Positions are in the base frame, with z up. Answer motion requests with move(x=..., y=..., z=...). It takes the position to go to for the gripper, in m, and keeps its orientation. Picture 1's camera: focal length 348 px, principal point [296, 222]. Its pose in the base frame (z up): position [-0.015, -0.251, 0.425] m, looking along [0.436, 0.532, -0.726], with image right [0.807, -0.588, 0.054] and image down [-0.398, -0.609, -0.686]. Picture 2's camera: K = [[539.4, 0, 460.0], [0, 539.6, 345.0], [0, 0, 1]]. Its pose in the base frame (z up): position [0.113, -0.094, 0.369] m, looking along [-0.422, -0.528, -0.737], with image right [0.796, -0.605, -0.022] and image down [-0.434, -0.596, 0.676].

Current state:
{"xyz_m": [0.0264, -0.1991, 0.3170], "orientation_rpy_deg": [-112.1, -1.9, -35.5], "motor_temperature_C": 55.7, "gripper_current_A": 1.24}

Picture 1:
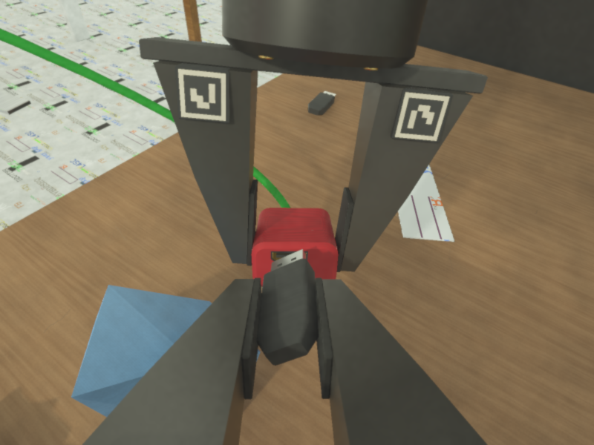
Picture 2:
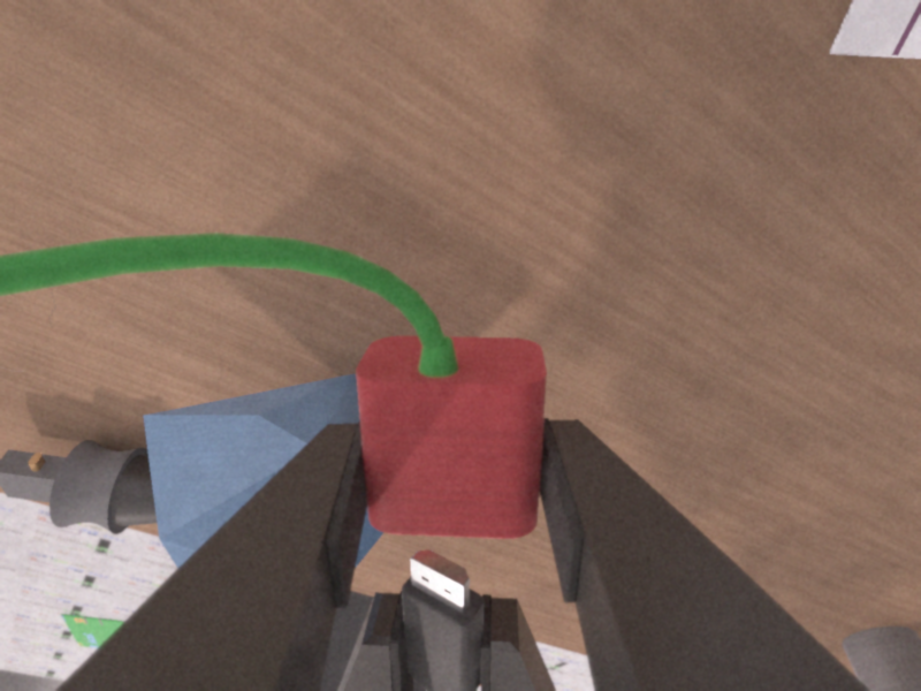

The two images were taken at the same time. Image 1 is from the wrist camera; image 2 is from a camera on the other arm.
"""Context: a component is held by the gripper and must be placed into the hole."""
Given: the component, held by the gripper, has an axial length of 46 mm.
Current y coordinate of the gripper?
-0.1991 m
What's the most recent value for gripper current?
1.24 A
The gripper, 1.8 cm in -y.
move(x=0.0264, y=-0.2171, z=0.3170)
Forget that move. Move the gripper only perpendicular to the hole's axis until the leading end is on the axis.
move(x=0.0255, y=-0.2002, z=0.3131)
